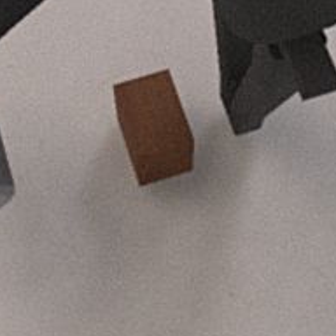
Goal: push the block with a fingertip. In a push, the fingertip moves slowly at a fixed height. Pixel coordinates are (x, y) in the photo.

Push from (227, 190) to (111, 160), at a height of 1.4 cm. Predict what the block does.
It slides, and turns clockwise by about 75° (seen from above).
